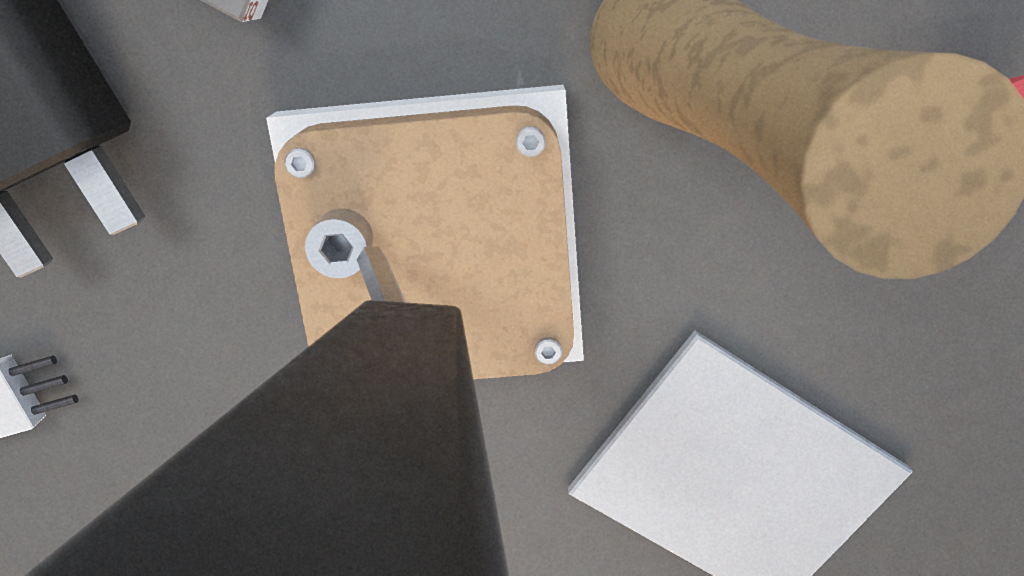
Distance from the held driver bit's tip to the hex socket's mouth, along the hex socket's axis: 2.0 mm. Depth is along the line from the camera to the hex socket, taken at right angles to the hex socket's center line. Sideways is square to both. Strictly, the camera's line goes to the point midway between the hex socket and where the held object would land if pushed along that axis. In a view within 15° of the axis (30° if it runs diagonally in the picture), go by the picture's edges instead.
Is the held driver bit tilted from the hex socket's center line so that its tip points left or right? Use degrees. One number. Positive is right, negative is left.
-18
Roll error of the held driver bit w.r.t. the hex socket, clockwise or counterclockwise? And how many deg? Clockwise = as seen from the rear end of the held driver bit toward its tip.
clockwise, 9°
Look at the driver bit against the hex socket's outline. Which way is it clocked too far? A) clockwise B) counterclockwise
A
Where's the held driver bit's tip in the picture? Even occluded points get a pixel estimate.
(371, 258)
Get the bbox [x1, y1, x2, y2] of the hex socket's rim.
[321, 235, 351, 262]
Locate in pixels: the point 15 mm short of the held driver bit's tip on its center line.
(385, 293)
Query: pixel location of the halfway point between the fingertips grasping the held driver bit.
(410, 361)
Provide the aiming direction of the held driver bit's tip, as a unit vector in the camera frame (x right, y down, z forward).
[-0.31, -0.43, 0.85]
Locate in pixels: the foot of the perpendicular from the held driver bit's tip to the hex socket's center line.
(333, 252)
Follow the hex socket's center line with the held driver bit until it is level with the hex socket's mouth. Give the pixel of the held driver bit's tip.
(372, 254)
